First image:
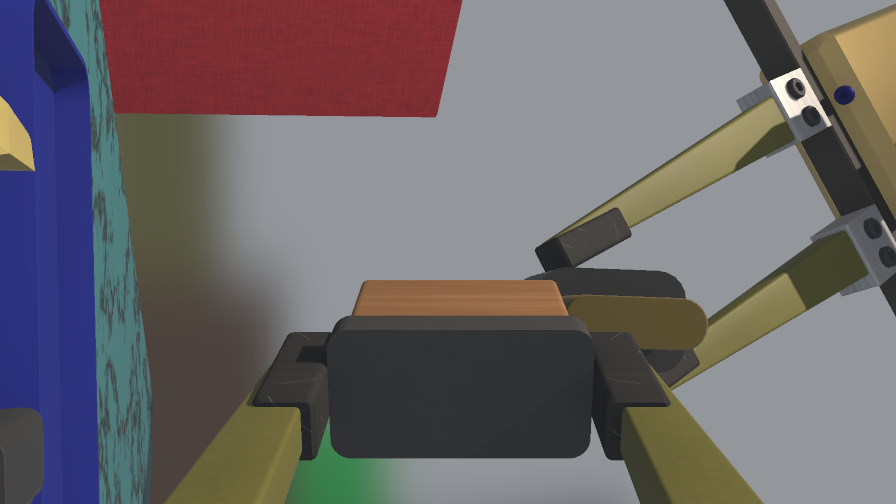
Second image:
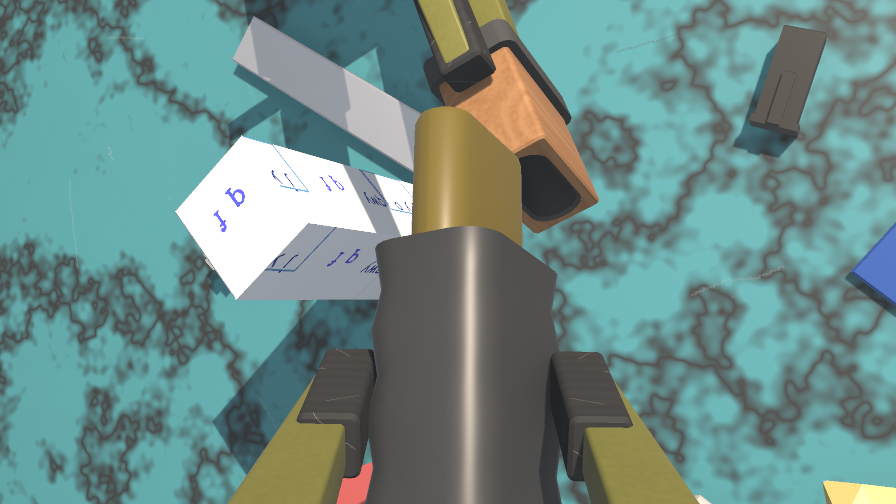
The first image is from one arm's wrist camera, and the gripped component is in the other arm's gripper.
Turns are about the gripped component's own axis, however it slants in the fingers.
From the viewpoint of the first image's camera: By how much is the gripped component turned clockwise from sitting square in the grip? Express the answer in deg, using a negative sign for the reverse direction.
29
